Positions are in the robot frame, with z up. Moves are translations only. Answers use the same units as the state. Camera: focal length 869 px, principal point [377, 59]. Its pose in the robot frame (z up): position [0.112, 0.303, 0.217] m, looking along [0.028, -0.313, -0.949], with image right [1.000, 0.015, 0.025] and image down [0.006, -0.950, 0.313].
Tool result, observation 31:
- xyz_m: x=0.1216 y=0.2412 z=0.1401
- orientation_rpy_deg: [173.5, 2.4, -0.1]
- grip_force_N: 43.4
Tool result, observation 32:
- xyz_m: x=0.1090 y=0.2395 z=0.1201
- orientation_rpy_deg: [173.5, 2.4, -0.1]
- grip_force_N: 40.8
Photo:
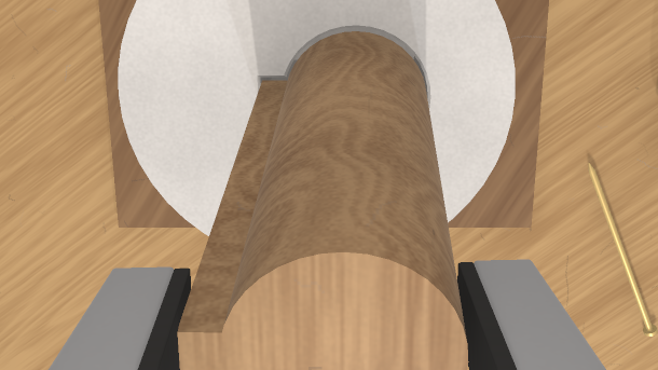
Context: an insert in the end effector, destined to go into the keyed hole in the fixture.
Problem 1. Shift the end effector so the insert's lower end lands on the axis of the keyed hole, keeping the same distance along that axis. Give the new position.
x=0.1090 y=0.2395 z=0.1201
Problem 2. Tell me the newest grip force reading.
40.8 N
